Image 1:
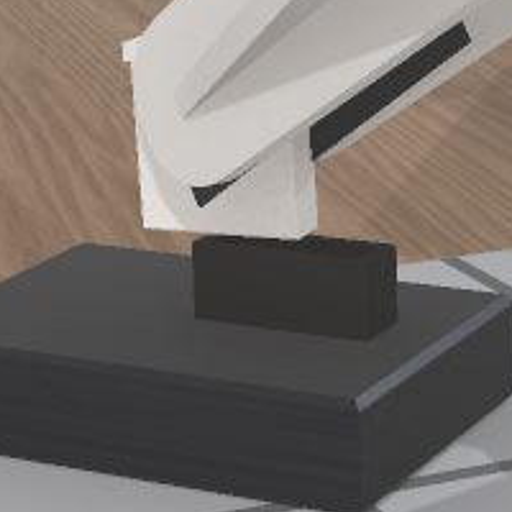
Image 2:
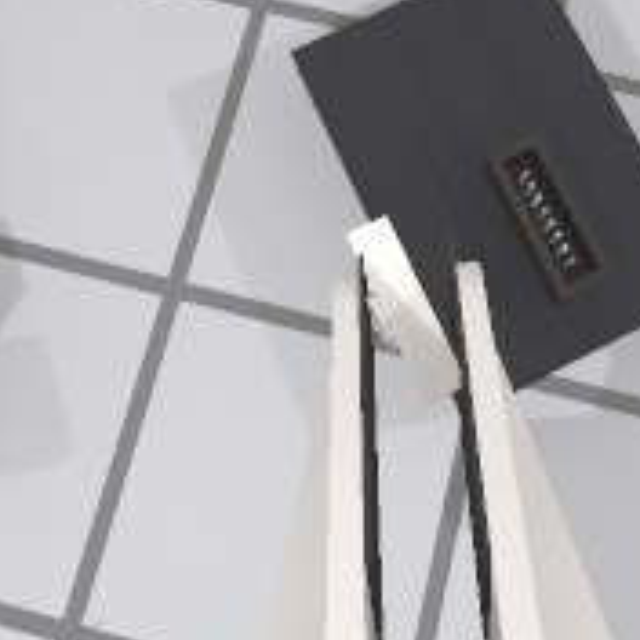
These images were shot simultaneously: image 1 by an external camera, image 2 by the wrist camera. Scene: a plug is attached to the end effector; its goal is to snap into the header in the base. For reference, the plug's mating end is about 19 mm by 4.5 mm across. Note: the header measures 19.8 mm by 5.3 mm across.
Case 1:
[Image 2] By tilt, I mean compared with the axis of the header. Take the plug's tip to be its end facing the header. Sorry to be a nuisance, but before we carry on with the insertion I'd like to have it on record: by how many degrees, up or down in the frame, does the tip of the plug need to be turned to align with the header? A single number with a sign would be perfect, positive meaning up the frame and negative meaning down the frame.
+2.0°
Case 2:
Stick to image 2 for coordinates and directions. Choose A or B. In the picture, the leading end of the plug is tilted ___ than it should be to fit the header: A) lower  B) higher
A
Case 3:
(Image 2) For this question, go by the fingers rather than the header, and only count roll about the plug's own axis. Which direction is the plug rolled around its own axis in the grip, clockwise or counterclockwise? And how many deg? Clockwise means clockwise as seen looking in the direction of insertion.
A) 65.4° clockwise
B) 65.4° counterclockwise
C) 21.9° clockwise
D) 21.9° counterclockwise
D
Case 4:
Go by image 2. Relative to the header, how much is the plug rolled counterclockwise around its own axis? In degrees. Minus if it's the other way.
0.3
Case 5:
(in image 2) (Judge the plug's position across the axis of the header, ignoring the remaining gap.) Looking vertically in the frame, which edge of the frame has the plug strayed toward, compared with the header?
The bottom edge
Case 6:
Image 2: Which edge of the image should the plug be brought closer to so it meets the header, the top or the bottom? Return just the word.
top
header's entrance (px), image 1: [293, 243]
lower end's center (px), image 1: [230, 229]
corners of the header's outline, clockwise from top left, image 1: [209, 240], [230, 229], [378, 246], [358, 258]
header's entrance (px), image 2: [550, 214]
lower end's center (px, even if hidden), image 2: [410, 324]
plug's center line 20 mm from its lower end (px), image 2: [405, 307]
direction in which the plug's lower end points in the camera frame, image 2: [0.04, 0.34, 0.94]
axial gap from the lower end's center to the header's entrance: 8.7 mm
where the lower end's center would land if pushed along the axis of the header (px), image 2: [410, 328]
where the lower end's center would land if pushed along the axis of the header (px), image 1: [232, 308]
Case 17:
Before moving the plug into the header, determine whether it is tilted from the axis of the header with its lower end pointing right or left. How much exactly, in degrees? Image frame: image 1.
right, 2.1°
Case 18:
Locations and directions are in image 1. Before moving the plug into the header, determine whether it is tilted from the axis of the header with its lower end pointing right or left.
right
